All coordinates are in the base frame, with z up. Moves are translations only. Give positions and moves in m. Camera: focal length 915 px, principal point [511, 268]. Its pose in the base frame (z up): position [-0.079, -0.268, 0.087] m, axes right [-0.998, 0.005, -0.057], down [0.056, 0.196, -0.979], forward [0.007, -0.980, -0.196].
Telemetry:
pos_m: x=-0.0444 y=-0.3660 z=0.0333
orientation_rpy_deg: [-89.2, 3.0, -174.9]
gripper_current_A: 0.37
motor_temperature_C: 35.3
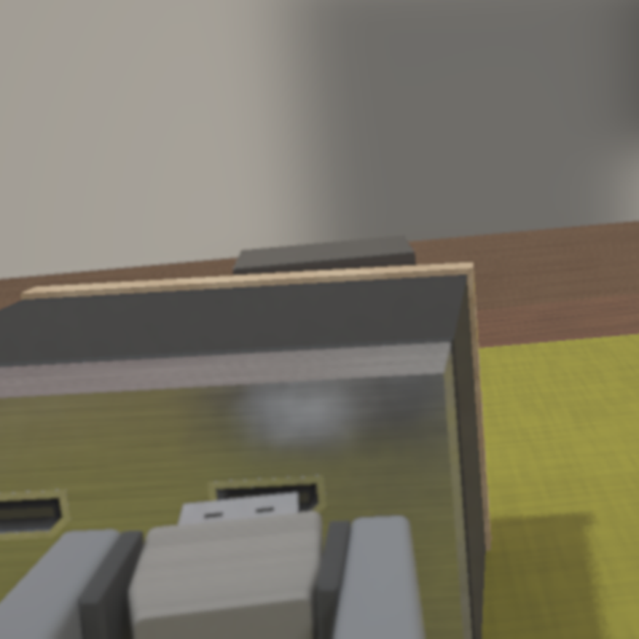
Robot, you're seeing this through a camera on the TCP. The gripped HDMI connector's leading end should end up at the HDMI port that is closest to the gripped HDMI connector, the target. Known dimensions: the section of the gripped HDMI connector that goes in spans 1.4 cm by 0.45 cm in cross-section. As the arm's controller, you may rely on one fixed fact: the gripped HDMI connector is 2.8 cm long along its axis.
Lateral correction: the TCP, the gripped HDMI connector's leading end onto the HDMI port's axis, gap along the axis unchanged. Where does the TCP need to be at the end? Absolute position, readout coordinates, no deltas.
x=-0.0441 y=-0.3660 z=0.0290
